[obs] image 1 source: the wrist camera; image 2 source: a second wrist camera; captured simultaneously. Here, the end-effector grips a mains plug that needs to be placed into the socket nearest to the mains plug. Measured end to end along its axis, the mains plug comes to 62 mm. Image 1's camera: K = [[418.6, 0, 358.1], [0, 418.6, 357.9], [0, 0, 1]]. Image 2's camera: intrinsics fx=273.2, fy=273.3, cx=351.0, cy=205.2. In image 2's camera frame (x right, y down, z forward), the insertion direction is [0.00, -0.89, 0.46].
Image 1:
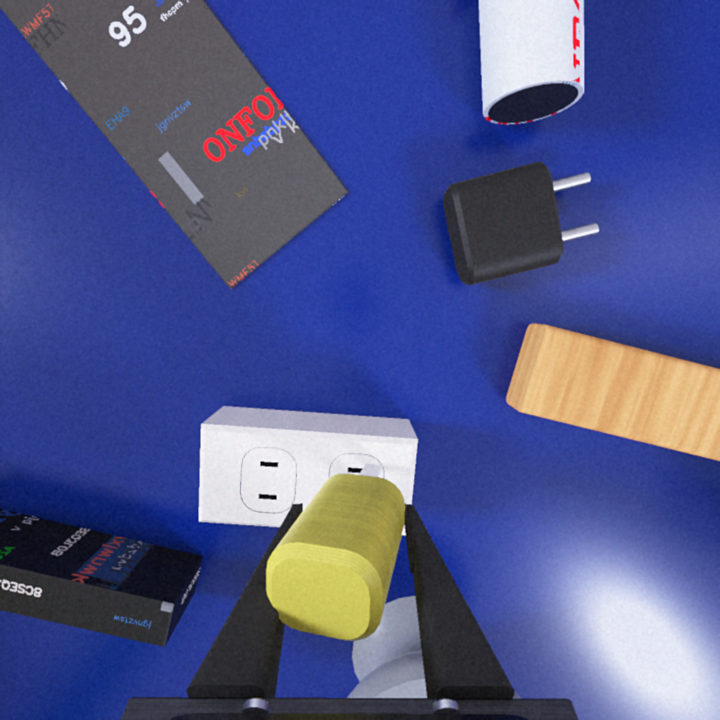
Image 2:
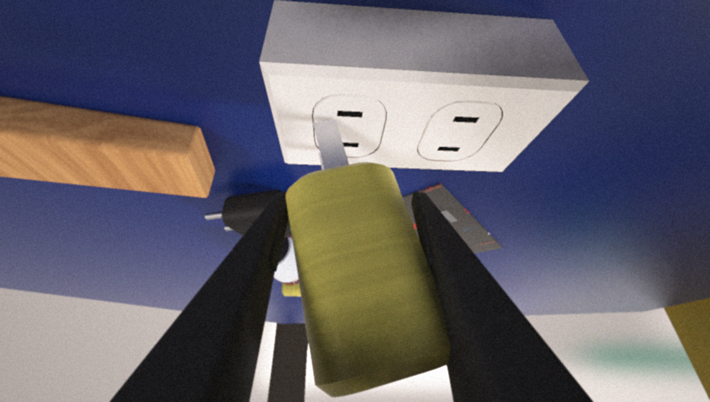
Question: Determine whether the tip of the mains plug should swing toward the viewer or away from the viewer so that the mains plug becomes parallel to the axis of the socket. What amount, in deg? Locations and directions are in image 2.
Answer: 1° toward
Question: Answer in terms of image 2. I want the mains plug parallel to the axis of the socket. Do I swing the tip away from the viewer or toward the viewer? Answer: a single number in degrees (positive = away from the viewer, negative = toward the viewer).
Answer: -1
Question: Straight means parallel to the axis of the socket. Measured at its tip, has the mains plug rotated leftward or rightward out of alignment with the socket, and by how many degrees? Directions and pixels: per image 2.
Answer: Leftward, 14°
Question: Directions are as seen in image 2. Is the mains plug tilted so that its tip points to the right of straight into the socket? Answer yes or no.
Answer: no
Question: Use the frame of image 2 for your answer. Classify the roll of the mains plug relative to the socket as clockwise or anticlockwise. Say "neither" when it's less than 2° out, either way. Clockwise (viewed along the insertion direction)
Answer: anticlockwise
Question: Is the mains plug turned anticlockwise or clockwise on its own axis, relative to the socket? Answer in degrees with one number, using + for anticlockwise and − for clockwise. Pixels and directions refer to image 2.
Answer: 4
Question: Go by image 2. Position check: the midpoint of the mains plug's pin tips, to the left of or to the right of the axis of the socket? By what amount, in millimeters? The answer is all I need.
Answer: 6.5 mm left
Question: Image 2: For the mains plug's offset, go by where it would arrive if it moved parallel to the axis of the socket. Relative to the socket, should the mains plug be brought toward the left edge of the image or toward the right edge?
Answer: It should be brought toward the right edge.
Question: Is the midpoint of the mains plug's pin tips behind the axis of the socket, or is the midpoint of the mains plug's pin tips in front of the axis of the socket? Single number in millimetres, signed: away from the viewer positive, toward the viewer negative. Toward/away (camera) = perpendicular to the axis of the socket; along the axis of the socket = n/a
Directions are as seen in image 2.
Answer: 2.6
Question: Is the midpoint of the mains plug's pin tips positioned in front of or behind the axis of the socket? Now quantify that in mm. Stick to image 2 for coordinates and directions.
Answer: 2.6 mm behind
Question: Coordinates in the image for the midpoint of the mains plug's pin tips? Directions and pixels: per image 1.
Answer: [373, 482]
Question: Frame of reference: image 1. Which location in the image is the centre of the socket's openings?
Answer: [355, 486]
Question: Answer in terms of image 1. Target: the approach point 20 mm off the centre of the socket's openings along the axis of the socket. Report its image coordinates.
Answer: [355, 513]
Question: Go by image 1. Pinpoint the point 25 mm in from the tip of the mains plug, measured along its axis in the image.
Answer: [358, 516]
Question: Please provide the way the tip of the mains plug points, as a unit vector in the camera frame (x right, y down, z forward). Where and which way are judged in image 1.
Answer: [0.23, -0.14, 0.96]
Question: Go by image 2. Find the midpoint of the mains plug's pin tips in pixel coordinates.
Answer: [326, 137]
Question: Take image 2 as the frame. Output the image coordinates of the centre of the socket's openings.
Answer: [348, 130]
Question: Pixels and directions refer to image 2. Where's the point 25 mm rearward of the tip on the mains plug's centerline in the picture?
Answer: [345, 210]
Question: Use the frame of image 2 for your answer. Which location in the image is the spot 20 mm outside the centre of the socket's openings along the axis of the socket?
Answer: [348, 189]
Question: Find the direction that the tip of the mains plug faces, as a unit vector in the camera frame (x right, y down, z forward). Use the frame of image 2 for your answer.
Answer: [-0.24, -0.86, 0.45]
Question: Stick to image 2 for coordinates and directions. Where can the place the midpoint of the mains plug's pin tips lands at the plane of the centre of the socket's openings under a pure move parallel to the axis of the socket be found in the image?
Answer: [326, 135]
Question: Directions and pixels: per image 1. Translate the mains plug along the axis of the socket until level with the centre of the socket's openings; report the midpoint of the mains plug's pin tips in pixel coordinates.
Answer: [373, 481]
